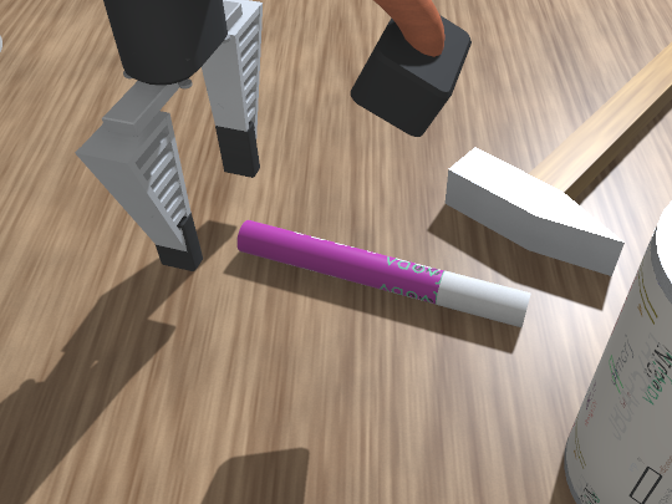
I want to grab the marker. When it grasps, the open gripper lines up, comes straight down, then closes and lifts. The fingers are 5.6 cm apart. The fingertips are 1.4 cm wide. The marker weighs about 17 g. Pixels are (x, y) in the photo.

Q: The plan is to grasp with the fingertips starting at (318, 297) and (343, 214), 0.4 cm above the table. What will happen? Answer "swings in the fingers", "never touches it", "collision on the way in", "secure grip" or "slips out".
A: secure grip
